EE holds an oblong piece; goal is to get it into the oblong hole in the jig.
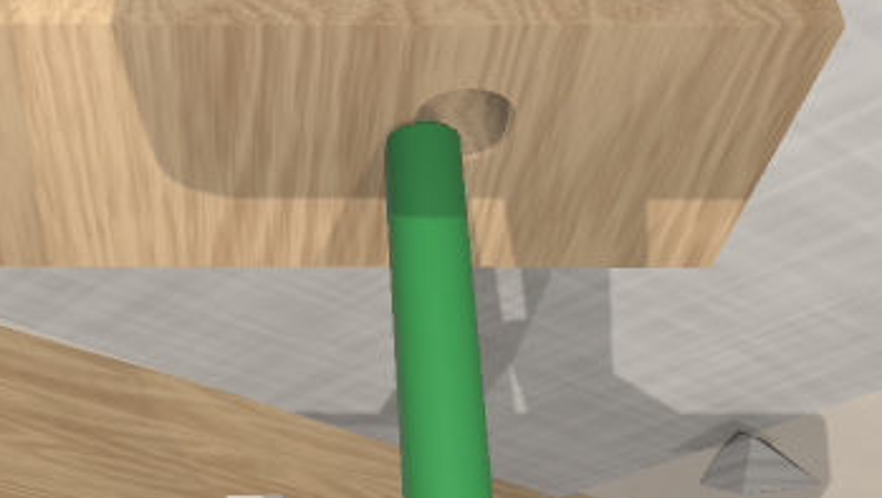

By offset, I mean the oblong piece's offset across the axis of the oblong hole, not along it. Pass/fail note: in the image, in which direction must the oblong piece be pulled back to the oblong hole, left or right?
Right
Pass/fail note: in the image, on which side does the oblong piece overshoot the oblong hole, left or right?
Left
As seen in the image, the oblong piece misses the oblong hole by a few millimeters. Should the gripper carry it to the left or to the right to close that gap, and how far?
To the right, 5 mm
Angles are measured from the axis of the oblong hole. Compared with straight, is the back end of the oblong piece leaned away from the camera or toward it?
Away from the camera
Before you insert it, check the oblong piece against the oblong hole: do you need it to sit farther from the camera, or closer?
Closer
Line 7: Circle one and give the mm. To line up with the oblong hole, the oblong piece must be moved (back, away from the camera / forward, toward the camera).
Forward, toward the camera, 2 mm
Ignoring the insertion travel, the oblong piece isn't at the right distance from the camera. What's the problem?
It's too far from the camera.
